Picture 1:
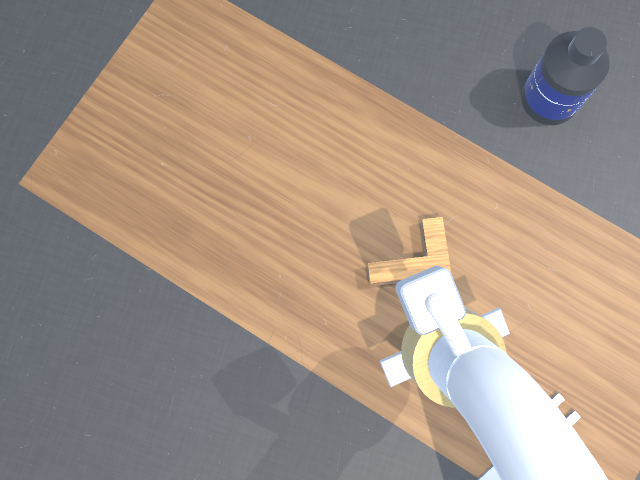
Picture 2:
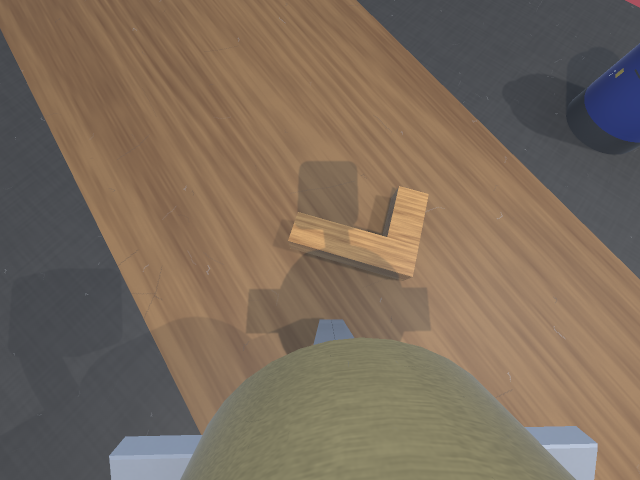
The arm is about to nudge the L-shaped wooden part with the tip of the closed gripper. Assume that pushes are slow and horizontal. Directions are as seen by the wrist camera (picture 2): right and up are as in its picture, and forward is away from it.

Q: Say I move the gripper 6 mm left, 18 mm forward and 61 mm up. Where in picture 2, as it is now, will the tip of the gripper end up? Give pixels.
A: (320, 222)

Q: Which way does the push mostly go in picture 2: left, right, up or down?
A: up

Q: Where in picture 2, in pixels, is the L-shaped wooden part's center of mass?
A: (368, 238)

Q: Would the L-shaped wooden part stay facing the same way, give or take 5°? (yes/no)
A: no

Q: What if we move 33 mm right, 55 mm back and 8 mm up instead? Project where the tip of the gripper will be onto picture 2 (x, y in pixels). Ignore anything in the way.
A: (427, 351)
